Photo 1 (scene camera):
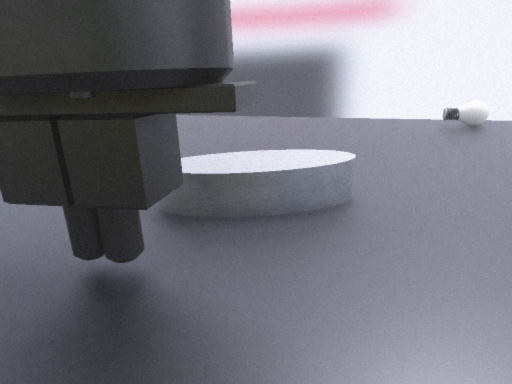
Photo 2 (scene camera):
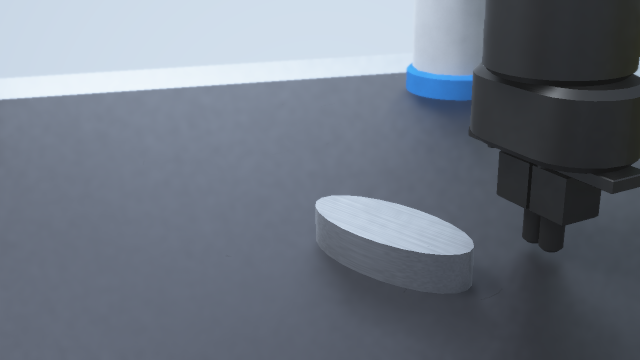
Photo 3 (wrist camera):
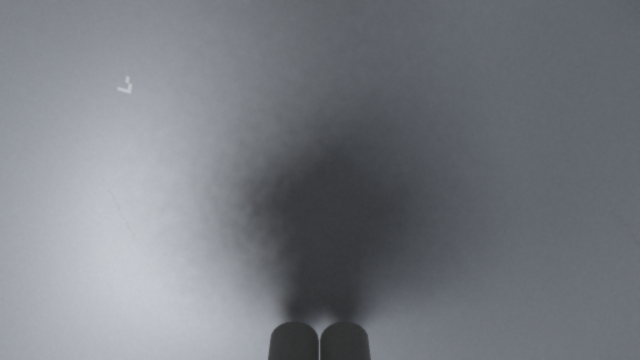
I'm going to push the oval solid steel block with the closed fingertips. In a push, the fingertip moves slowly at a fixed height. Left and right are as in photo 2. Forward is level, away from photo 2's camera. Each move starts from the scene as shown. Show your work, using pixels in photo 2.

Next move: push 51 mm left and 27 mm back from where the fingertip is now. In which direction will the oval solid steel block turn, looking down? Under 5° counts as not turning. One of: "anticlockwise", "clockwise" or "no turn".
Center of mass: [389, 240]
Path: [542, 244] to [445, 271]
Looking along the push, its line passes 31 mm left of the center of mass.
Pushing on the left turns it clockwise.
Answer: clockwise

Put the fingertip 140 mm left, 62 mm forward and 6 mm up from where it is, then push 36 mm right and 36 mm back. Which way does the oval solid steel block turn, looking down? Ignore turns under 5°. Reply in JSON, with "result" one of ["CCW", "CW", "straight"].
Center of mass: [389, 240]
Path: [262, 191] to [328, 215]
Looking along the push, its line passes 1 mm left of the center of mass.
That leaves almost no lever to turn it.
Answer: {"result": "straight"}
